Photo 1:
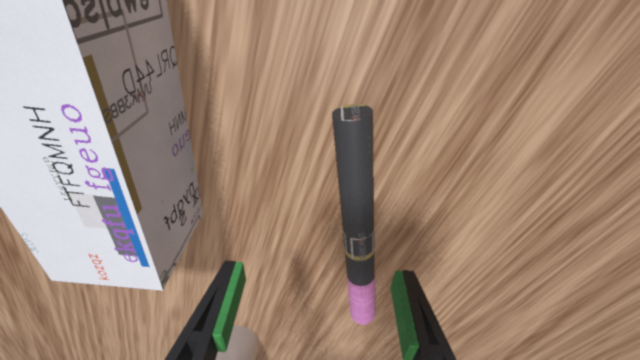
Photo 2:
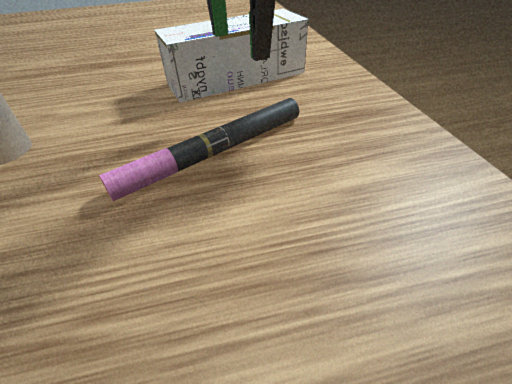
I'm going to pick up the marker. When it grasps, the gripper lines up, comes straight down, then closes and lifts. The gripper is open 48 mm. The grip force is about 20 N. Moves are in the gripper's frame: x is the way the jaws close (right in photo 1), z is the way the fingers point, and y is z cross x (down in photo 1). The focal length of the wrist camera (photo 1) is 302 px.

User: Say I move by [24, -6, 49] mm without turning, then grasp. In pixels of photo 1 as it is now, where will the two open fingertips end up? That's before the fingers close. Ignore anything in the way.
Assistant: [323, 173] and [431, 179]

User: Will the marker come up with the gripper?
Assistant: Yes
